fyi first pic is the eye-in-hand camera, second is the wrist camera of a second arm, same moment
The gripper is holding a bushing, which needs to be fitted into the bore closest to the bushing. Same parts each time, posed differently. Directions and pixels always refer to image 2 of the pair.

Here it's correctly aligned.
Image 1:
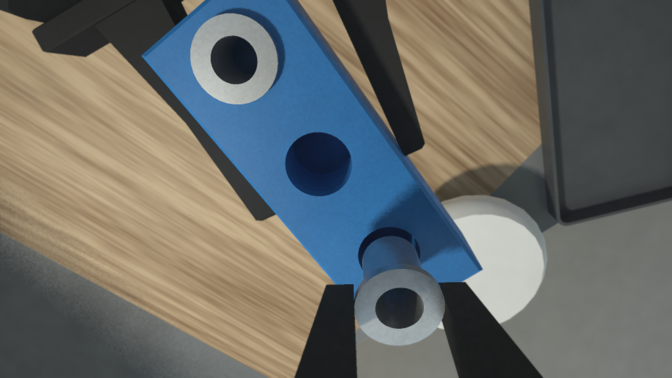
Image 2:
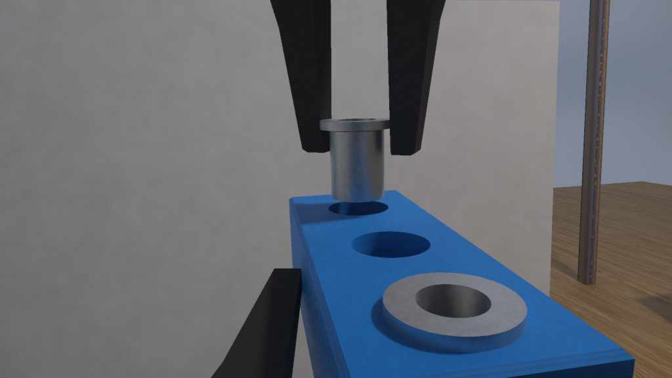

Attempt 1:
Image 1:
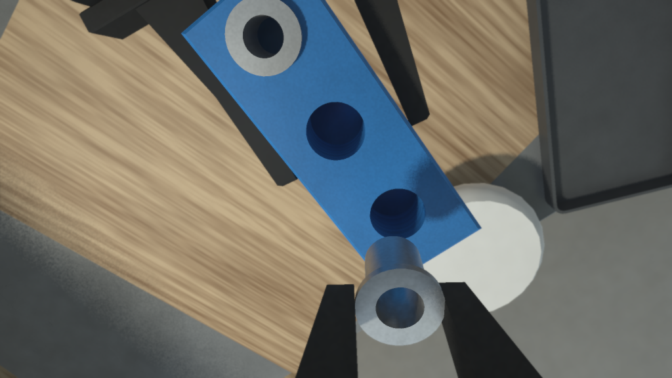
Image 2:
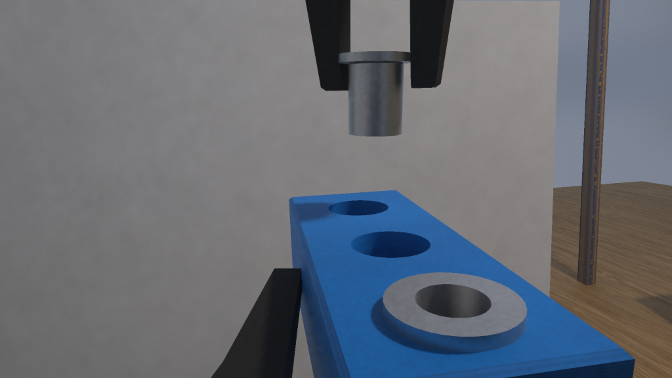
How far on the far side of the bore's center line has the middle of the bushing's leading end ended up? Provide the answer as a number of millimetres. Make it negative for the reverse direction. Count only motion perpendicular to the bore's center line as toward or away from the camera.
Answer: 3

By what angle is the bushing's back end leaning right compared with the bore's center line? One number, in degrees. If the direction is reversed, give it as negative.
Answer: 1

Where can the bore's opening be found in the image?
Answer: (358, 207)

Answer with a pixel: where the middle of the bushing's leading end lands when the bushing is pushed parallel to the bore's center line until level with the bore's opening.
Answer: (375, 204)

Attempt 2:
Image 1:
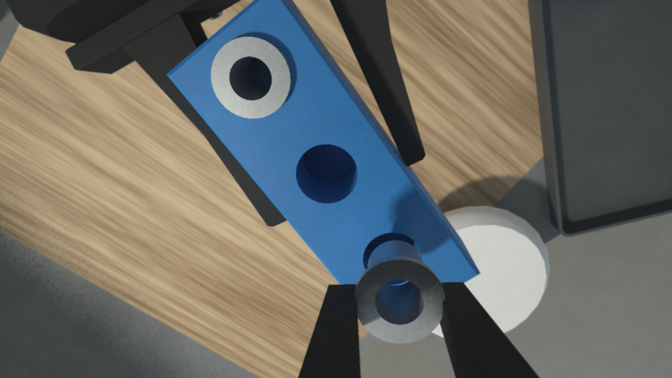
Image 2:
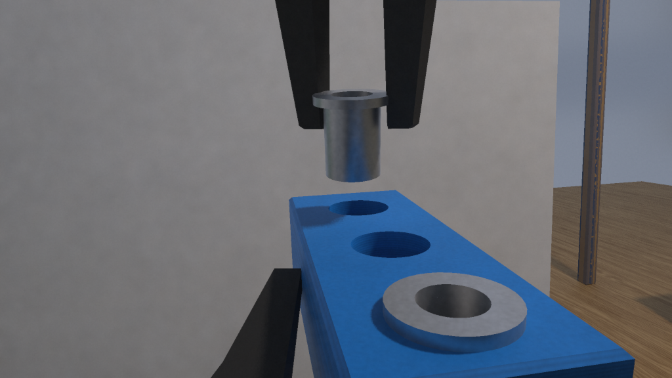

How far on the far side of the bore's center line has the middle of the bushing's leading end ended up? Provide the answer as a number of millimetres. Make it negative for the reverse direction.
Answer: -3

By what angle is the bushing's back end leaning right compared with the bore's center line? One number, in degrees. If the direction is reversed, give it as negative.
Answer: 0

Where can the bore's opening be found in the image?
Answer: (358, 207)

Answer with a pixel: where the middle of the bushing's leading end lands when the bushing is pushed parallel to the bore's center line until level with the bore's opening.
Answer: (354, 210)

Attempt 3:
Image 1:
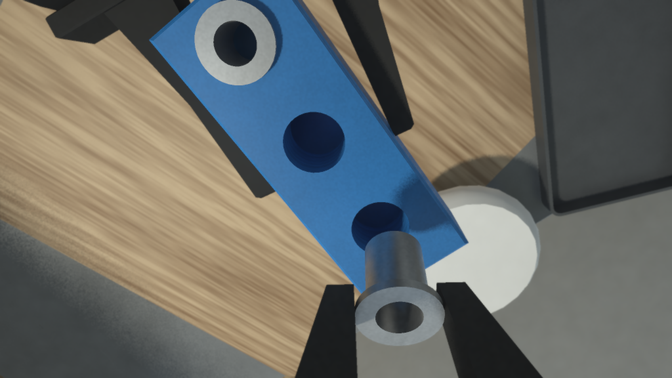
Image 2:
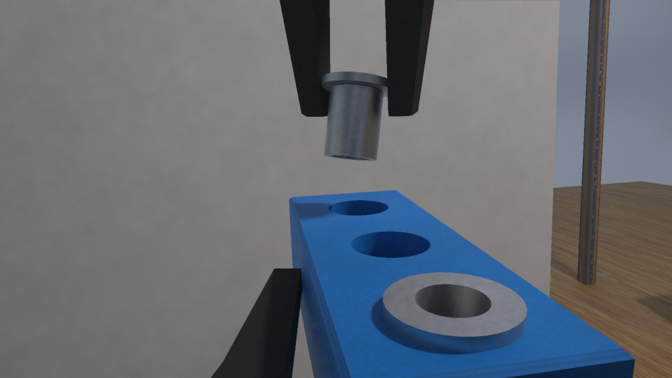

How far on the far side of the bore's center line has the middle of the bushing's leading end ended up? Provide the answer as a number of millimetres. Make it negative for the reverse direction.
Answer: 1

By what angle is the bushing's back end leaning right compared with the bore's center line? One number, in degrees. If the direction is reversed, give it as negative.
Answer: 7

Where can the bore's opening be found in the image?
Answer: (358, 207)

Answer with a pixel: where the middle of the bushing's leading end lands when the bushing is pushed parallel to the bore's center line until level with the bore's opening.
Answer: (351, 206)

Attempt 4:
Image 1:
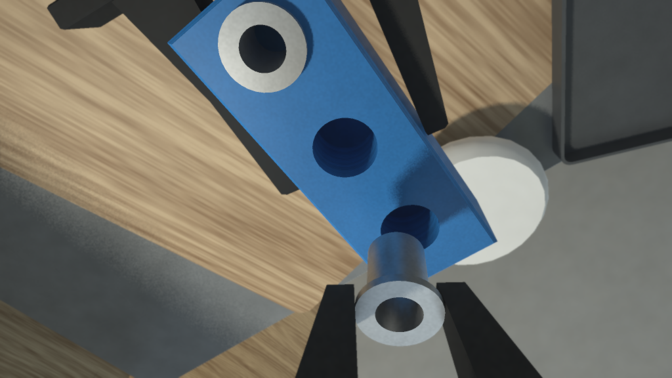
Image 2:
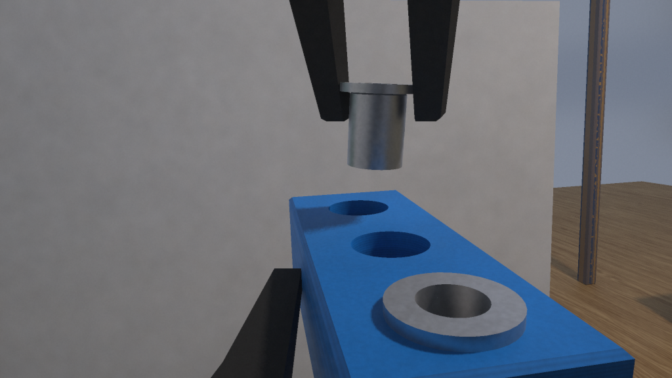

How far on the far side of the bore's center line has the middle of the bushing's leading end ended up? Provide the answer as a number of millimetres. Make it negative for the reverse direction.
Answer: -3

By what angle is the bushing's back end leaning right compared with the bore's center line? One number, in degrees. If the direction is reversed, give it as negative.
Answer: 4

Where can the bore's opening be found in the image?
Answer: (358, 207)

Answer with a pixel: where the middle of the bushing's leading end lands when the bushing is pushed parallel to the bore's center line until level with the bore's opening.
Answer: (375, 209)

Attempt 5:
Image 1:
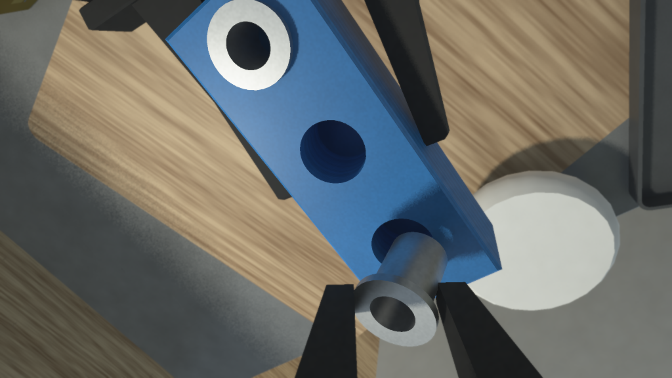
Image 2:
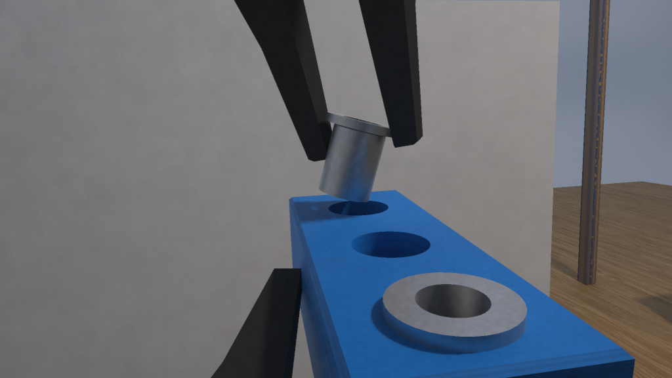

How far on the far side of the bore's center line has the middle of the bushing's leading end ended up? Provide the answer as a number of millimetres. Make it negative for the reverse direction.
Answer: 2

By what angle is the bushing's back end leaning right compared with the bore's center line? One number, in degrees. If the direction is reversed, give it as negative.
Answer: 16

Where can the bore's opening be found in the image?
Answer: (358, 207)

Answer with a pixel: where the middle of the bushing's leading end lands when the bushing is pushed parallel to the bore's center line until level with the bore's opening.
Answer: (344, 206)
